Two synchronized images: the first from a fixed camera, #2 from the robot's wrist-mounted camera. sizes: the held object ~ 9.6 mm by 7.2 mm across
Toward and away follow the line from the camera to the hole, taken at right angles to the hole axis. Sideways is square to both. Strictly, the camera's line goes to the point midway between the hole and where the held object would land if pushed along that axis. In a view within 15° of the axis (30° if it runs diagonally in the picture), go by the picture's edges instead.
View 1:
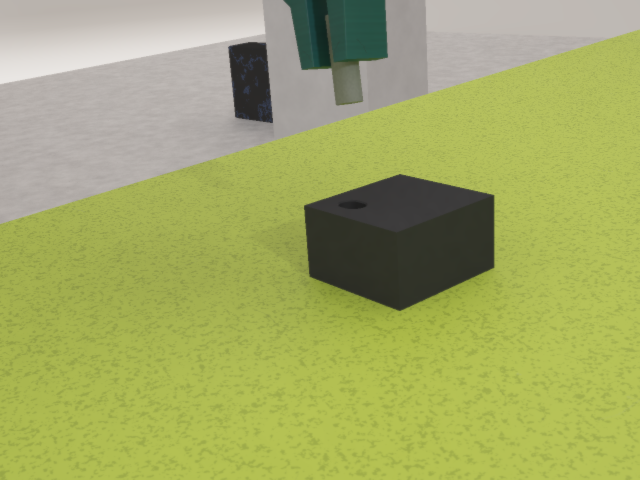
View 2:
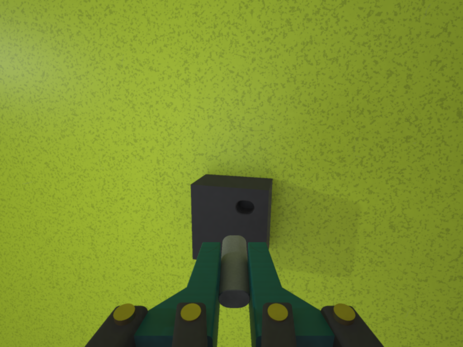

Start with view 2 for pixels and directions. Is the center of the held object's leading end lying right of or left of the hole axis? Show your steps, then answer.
Tip at (234, 242), hole at (244, 207)
Gap along the axis ≈ 32.7 mm
Pushed straight in, it lands at (247, 212)
Its miss has a component of 4.8 px right
Scale that way ≈ 1.9 px/mm
Offset = 4.8 / 1.9 = 2.5 mm
So: right
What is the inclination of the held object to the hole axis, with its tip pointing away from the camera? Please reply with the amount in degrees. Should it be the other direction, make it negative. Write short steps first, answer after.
Tip at (234, 242)
20 mm back along its center line: (234, 278)
If it were straight, that would be at (221, 271)
The difference has a component of 1.3 px away from the camera
At about 2.57 px/mm, that's 1.3 / 2.57 = 0.5 mm
Its tail end leans asin(0.5 / 20) = 1° that way, so its tip points towards the camera
So: -1
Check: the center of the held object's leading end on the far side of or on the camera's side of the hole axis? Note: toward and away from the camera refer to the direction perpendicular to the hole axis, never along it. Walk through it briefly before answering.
View 2: tip at (234, 242), hole at (244, 207)
View 1: tip at (349, 103), hole at (352, 204)
Let g be the gap along the axis, d the offset away from view 2's camera, and s the offset to the right in view 2
s ≈ 2.5 mm
In view 2 it looks 14.5 mm out along the axis: 0.39 g + 0.92 d - 0.02 s = 14.5
In view 1 it looks 32.0 mm out along the axis: 0.95 g + 0.1 d + 0.29 s = 32.0
Solving: g = 32.7 mm, d = 1.9 mm
So: far side
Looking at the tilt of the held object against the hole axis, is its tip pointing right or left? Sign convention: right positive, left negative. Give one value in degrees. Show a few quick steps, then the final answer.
Tip at (234, 242)
20 mm back along its center line: (234, 278)
If it were straight, that would be at (221, 271)
The difference has a component of 15.1 px right
At about 3.06 px/mm, that's 15.1 / 3.06 = 4.9 mm
Its tail end leans asin(4.9 / 20) = 14° that way, so its tip points left
So: -14
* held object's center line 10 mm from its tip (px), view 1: (345, 71)
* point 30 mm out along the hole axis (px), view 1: (346, 114)
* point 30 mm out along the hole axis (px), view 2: (232, 232)
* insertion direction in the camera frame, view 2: [0.22, -0.21, 0.95]
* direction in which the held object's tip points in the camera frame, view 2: [0.00, -0.33, 0.94]
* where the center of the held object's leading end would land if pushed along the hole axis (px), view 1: (355, 201)
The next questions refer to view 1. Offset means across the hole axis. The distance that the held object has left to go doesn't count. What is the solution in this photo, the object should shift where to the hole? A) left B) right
A
